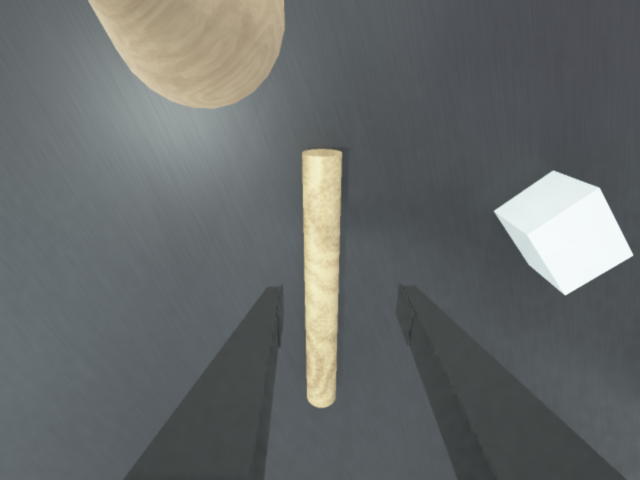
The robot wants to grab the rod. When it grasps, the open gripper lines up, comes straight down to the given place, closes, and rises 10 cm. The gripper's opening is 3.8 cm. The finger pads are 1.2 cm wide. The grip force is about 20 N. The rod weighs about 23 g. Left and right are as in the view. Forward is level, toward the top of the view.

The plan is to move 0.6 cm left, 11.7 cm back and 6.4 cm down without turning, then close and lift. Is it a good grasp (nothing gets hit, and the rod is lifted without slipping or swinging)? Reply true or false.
true

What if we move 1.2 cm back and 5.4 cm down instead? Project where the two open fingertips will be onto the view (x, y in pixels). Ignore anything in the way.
[291, 257] and [369, 257]

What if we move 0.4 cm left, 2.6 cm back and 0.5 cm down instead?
[275, 350] and [376, 349]
